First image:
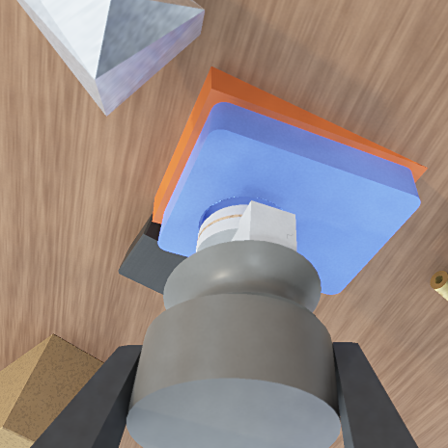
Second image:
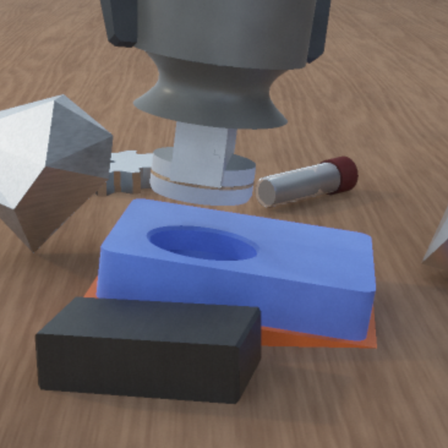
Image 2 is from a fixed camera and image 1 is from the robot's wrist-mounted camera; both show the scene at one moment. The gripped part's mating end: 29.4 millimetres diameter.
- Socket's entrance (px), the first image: [245, 229]
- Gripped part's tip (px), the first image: [245, 235]
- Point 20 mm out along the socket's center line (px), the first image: [243, 277]
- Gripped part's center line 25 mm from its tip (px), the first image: [241, 303]
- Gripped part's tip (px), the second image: [200, 193]
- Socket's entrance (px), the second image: [203, 242]
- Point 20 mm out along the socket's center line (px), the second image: [213, 173]
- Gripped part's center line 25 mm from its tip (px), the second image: [211, 105]
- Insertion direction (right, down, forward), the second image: [-0.13, 0.92, 0.37]
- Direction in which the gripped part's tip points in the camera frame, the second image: [-0.12, 0.93, 0.35]
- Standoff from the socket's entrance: 11.6 mm
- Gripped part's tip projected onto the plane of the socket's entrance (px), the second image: [195, 231]
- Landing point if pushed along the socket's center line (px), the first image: [246, 209]
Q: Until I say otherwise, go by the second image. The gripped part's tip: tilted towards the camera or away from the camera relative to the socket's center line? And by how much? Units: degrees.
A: 1° towards
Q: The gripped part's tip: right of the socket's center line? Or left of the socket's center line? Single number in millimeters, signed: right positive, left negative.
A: -2.9
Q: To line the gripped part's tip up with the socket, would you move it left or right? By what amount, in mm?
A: 2.9 mm right
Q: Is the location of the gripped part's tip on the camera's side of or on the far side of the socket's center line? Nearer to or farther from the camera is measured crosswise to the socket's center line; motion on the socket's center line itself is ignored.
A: Far side
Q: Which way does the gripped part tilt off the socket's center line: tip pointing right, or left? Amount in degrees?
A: 0°
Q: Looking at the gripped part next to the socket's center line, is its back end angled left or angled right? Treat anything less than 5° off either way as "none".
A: none
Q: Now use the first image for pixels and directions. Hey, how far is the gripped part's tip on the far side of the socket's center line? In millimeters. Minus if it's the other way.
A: -10.2
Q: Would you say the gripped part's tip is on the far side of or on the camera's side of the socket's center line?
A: Camera's side
